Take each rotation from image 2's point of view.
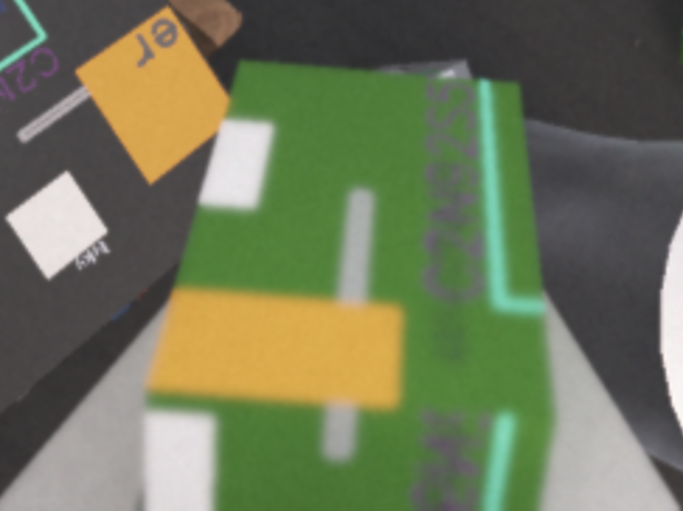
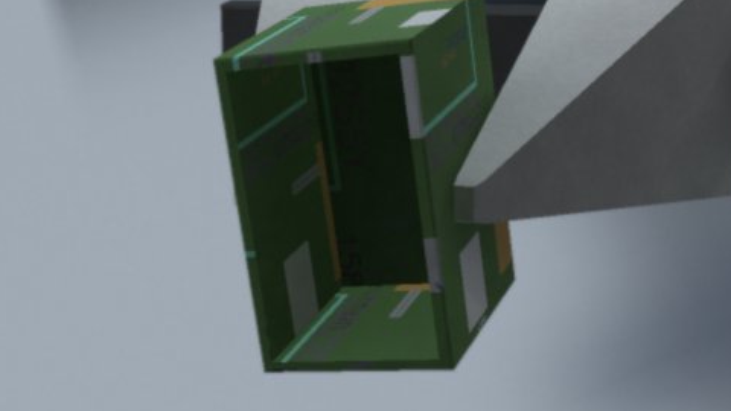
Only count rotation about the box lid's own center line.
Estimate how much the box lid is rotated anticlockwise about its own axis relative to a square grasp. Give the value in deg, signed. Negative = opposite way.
7.7
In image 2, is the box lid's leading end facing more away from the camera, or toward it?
toward
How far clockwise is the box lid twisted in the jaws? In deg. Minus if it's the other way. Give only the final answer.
-7.7
